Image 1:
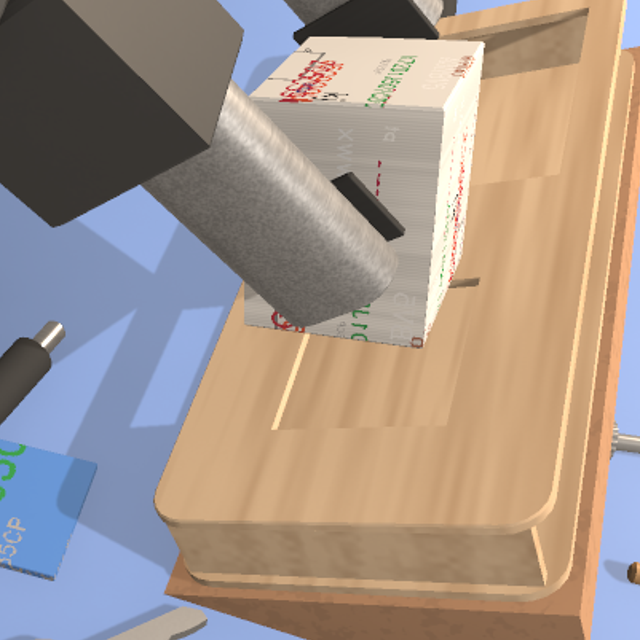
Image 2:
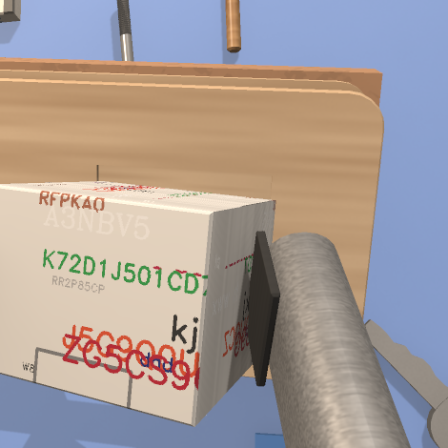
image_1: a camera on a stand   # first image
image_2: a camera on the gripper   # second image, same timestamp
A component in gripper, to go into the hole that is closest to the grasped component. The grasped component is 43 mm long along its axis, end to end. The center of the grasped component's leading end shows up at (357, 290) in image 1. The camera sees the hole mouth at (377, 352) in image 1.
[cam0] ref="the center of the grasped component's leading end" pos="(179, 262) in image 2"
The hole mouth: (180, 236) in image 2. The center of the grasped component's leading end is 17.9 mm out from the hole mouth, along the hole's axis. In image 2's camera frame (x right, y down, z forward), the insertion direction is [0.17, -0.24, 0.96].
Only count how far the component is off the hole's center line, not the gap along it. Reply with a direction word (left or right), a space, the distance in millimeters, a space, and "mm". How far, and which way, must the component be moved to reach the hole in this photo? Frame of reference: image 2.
left 1.5 mm

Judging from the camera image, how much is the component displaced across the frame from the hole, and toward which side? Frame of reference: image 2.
1.5 mm toward the right

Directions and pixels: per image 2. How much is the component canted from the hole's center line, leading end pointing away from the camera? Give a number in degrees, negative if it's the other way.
10.0

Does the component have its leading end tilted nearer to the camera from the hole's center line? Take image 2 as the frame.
no

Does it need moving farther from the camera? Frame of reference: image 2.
Yes.

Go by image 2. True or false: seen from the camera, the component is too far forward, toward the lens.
True

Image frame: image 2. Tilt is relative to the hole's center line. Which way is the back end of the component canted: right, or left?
It's canted left.
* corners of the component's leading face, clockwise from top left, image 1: (304, 242), (458, 258), (420, 348), (247, 325)
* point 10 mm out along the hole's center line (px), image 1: (365, 315)
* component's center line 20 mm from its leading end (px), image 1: (362, 193)
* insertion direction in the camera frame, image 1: [0.39, 0.70, 0.60]
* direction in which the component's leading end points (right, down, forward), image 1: [0.07, 0.85, 0.52]
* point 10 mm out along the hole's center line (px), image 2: (175, 251)
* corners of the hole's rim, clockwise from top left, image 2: (96, 164), (272, 174), (263, 306), (97, 291)
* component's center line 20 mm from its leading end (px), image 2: (142, 275)
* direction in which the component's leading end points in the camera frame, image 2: [0.41, 0.01, 0.91]
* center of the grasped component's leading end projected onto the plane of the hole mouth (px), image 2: (187, 234)
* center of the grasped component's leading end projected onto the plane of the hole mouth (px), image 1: (378, 357)
